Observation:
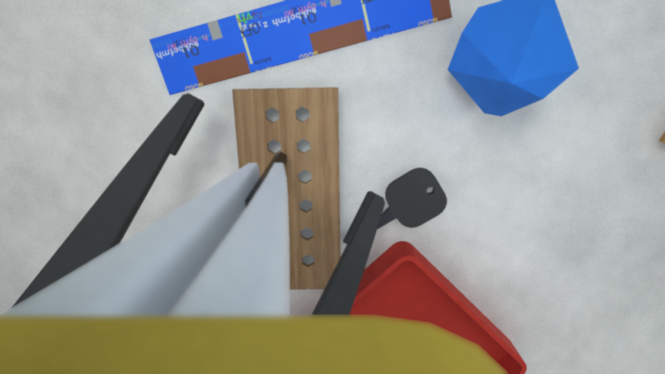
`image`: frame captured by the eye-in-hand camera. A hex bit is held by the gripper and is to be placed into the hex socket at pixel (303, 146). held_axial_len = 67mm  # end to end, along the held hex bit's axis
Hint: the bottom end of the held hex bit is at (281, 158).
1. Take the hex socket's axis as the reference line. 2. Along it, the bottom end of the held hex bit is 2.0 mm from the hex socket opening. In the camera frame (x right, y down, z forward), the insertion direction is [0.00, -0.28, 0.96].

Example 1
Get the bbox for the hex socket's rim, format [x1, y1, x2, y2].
[296, 139, 310, 153]
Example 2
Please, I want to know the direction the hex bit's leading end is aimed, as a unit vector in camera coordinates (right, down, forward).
[0.00, -0.28, 0.96]
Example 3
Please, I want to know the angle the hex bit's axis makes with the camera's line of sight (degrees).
14 deg
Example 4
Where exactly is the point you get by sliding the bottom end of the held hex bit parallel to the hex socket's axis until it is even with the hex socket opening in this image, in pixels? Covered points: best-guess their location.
(281, 157)
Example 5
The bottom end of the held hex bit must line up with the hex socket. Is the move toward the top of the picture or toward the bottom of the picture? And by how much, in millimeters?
Up, 5.2 mm
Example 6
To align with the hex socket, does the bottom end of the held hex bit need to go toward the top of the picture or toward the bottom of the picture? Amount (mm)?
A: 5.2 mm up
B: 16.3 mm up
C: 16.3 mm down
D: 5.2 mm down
A
